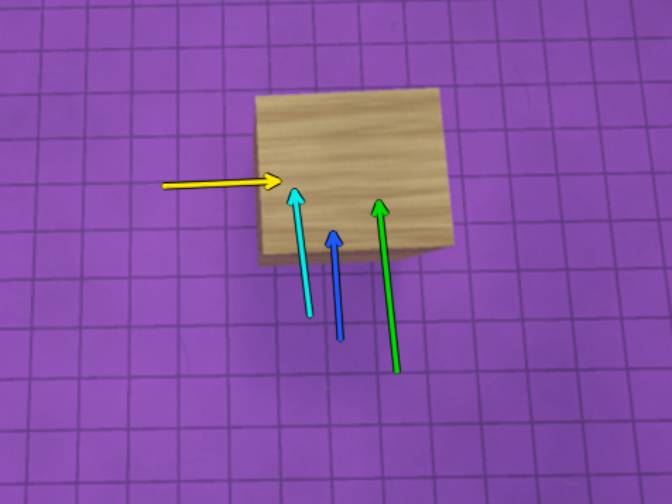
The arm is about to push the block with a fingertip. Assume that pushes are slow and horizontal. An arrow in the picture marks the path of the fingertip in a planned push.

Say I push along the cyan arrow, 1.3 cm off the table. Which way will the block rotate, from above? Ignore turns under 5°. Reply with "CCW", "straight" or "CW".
CW
